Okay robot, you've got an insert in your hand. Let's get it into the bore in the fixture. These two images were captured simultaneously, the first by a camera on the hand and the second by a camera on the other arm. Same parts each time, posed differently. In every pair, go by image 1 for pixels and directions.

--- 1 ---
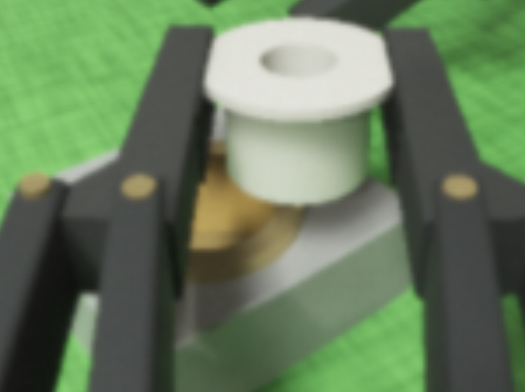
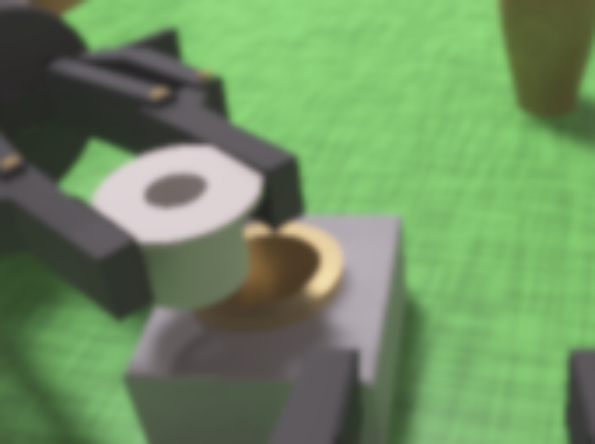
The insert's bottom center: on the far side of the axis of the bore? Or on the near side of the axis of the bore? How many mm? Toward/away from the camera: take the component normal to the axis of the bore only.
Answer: near side, 2 mm

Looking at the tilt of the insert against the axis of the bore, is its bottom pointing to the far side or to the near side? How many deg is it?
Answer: near side, 4.1°
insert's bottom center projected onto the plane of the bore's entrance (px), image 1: (298, 199)

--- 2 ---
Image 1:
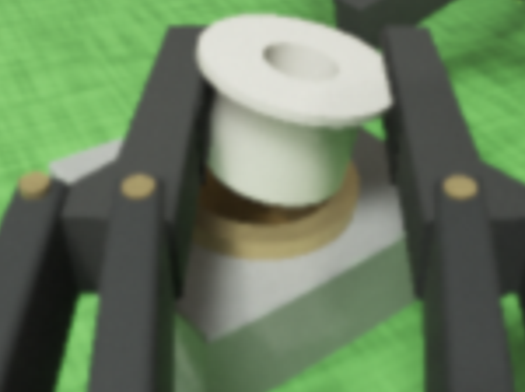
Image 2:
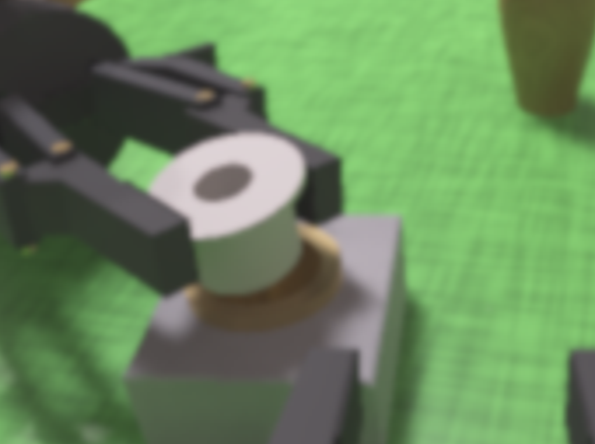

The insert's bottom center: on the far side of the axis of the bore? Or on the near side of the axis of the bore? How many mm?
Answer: near side, 1 mm

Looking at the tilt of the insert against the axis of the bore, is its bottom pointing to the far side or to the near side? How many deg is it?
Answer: near side, 2.9°
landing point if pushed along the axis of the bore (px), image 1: (272, 180)

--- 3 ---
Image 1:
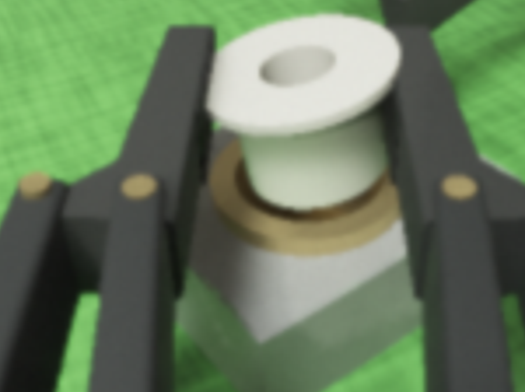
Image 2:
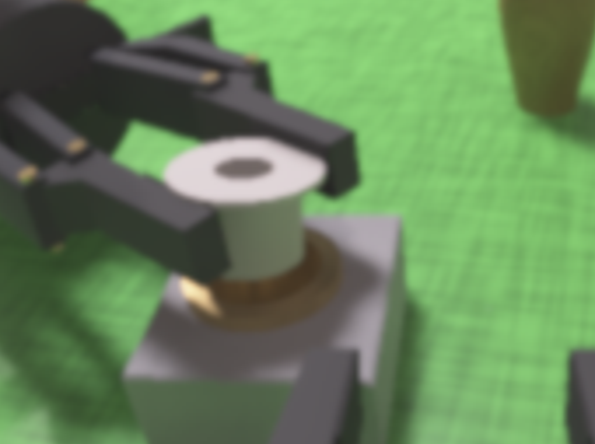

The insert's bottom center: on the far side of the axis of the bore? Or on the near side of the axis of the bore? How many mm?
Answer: near side, 2 mm

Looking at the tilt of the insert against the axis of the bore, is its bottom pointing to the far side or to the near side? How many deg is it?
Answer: near side, 0.2°
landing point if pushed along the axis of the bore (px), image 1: (319, 179)
